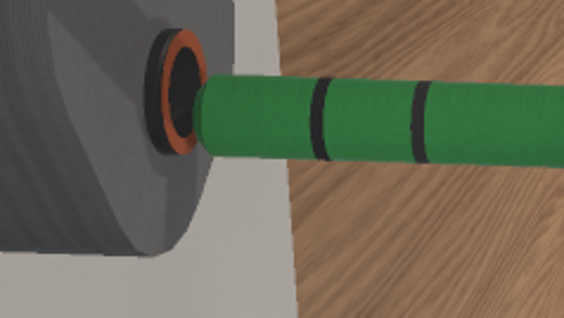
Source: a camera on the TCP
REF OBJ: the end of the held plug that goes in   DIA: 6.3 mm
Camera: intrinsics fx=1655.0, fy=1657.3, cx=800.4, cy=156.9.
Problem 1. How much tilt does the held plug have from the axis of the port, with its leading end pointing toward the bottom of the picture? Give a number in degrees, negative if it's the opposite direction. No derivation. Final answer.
0.2

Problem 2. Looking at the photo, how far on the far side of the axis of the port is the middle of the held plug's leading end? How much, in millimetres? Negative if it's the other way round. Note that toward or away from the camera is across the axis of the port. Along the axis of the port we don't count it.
3.6

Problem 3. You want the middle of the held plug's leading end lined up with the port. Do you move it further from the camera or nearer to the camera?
Nearer

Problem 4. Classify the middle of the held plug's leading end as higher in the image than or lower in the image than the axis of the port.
Lower
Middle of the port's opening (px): (184, 92)
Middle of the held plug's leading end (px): (203, 114)
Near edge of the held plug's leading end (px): (193, 114)
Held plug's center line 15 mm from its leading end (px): (400, 121)
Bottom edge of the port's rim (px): (183, 138)
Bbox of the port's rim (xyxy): [168, 46, 200, 138]
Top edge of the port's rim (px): (186, 46)
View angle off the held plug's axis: 70.9°
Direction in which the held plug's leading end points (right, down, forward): [-1.00, -0.03, -0.01]
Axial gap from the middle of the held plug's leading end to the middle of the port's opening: 0.2 mm
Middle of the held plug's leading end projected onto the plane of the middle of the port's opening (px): (201, 114)
